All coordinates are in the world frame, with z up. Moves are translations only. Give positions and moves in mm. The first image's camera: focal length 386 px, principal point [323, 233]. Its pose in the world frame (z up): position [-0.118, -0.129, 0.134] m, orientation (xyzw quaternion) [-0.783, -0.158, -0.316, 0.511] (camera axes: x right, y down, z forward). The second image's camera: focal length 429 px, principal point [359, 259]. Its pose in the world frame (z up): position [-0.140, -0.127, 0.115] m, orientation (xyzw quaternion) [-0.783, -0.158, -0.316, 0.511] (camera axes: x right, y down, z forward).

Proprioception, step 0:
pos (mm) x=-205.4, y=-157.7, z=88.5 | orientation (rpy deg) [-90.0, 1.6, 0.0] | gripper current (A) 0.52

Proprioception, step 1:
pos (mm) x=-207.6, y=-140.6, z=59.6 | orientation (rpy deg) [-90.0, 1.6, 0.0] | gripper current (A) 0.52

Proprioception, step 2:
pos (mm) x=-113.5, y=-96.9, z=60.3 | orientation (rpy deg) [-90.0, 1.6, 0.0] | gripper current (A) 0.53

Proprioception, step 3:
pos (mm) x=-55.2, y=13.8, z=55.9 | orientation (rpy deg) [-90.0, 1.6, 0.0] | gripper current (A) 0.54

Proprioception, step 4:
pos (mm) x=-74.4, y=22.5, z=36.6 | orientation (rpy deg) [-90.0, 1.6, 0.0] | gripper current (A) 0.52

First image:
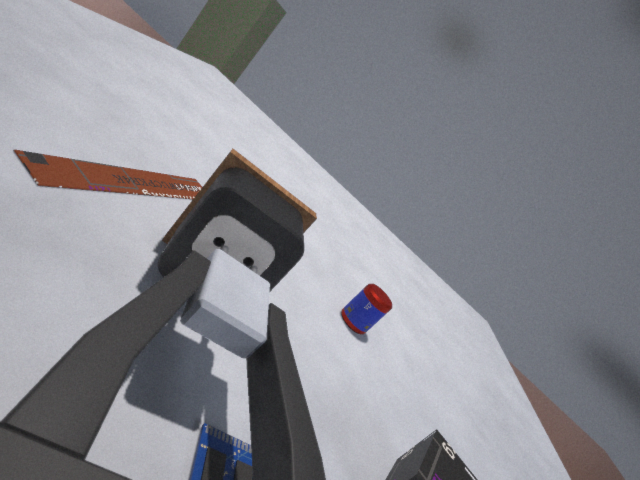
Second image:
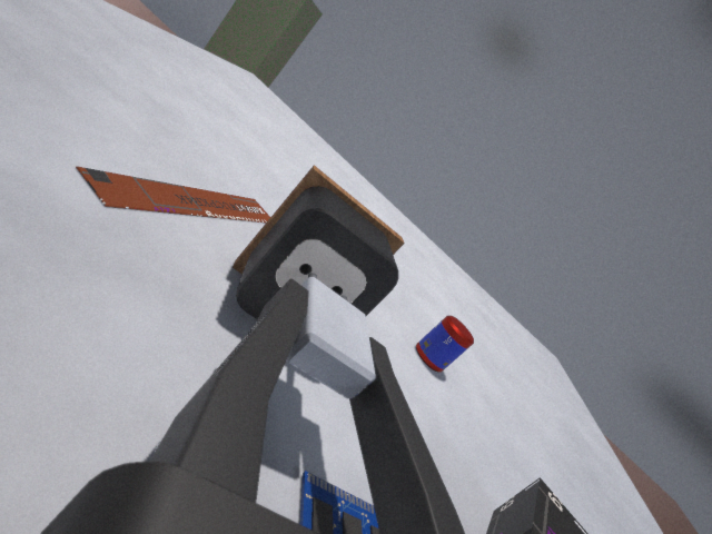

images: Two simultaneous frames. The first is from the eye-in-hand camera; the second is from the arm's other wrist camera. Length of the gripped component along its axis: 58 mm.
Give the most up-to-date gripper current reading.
0.52 A

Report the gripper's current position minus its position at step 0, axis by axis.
x=131.0, y=180.2, z=-51.9

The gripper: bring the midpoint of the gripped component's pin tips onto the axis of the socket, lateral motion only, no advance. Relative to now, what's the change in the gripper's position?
x=-3.9, y=0.0, z=-0.1
